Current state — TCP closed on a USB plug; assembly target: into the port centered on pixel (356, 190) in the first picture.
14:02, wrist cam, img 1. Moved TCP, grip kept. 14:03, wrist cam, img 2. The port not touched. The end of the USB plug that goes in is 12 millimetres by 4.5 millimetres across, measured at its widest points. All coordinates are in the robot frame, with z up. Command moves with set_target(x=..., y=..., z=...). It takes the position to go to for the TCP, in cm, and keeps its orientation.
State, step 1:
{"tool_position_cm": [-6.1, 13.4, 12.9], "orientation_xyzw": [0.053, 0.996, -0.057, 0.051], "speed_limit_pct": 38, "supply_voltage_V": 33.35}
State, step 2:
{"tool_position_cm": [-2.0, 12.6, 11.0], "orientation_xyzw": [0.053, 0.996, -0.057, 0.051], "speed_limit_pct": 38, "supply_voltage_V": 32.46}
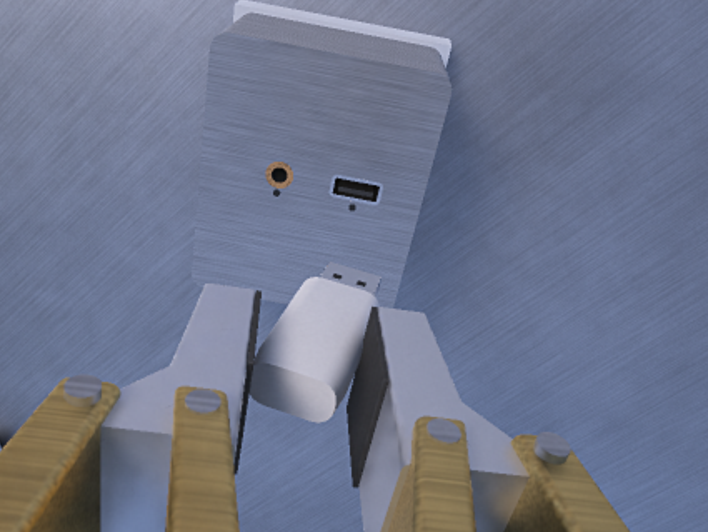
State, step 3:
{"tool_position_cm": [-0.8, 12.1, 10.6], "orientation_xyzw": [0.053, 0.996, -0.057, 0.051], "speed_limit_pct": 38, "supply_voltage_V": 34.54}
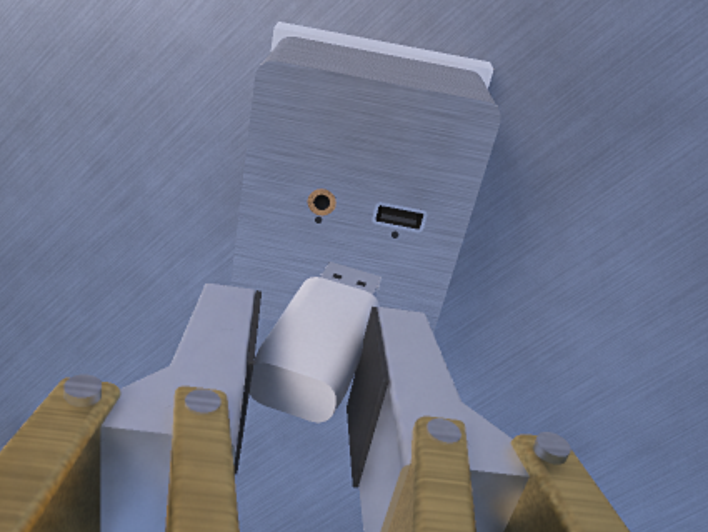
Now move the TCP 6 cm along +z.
set_target(x=-0.8, y=12.1, z=16.6)
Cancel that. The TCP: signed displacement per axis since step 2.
[1.2, -0.5, -0.4]
